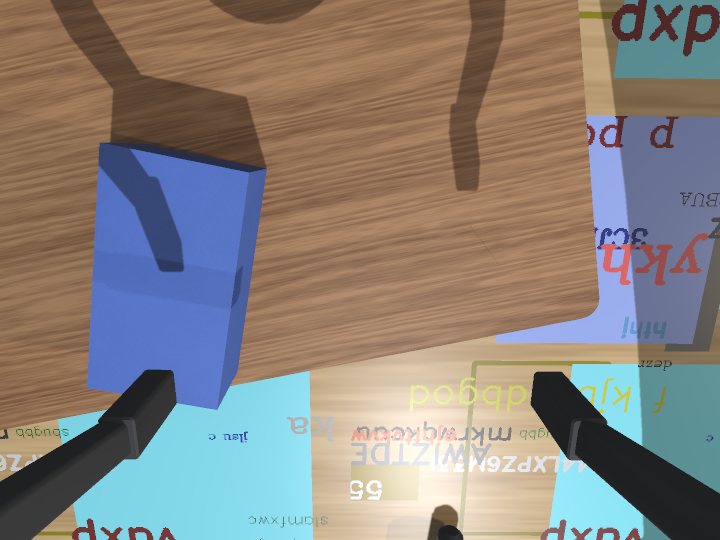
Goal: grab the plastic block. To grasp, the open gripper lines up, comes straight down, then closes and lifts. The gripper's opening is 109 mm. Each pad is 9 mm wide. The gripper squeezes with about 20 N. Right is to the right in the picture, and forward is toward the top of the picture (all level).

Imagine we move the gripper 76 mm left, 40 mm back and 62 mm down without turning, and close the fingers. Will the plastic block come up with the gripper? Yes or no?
No

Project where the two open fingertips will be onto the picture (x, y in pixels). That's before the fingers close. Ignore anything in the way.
(71, 397) and (309, 398)

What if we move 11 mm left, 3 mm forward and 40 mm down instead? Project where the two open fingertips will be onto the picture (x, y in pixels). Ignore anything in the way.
(187, 327) and (466, 329)

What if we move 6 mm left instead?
(157, 387) and (513, 388)

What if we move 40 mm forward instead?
(161, 261) and (545, 263)

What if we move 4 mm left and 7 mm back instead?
(166, 406) and (518, 407)
